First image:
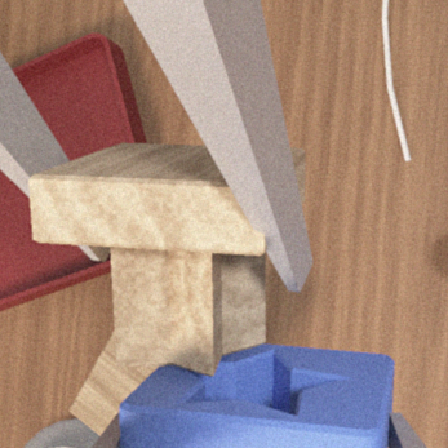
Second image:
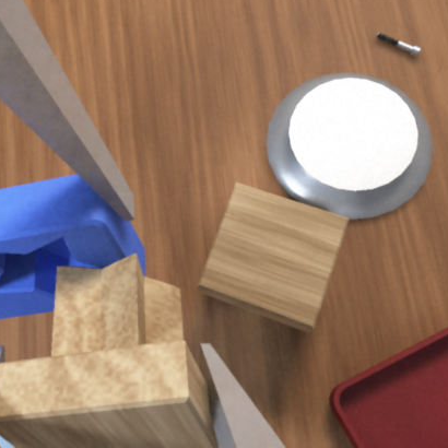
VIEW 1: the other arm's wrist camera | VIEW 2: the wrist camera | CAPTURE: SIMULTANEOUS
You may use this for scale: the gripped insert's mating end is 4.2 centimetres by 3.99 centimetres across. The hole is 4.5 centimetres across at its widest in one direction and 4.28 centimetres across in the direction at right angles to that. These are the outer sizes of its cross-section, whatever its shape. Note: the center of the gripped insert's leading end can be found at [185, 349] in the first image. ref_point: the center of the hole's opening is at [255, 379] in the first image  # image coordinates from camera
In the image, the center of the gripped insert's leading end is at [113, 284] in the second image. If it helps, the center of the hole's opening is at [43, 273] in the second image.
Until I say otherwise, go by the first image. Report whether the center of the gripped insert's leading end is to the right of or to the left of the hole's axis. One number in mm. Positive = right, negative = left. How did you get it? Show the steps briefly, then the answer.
Leading end at [185, 349], hole at [255, 379]
Gap along the axis ≈ 3.5 mm
Pushed straight in, it lands at [185, 361]
Its miss has a component of 69.1 px left
Scale that way ≈ 3.72 px/mm
Offset = 69.1 / 3.72 = 18.6 mm
So: -18.6

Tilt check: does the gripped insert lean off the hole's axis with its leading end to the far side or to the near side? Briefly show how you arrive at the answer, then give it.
If it were straight, the gripped insert would be seen about 71° from end-on
It's seen about 67° from end-on
Its rear end leans 71 - 67 = 4° to the near side, so its leading end points to the far side
So: far side

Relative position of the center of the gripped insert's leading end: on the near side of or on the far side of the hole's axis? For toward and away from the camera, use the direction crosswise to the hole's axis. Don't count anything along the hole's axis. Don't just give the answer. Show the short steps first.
The first image: leading end at [185, 349], hole at [255, 379]
The second image: leading end at [113, 284], hole at [43, 273]
Let g be the gap along the axis, d the offset away from the first image's camera, and s the offset to the right in the first image
s ≈ -18.6 mm
In the first image it looks 7.9 mm out along the axis: 0.94 g + 0.35 d + 0.02 s = 7.9
In the second image it looks 23.3 mm across the axis (right is positive): 0.62 d - 0.78 s = 23.3
Solving: g = 3.5 mm, d = 14.2 mm
So: far side

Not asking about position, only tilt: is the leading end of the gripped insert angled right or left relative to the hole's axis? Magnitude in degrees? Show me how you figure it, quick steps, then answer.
Leading end at [185, 349]
50 mm back along its center line: [181, 170]
If it were straight, that would be at [185, 168]
The difference has a component of 3.9 px left
At about 3.83 px/mm, that's 3.9 / 3.83 = 1.0 mm
Its rear end leans asin(1.0 / 50) = 1° that way, so its leading end points right
So: right, 1 degree
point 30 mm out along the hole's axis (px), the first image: [256, 267]
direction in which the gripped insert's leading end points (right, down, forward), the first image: [0.00, 0.97, 0.26]
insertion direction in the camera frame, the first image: [-0.02, 0.98, 0.19]
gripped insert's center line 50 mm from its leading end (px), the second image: [112, 437]
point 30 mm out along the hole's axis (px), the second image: [39, 360]
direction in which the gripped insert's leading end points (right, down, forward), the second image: [0.02, -0.78, 0.62]
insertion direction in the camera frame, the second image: [-0.01, -0.83, 0.56]
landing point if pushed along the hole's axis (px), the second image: [113, 275]
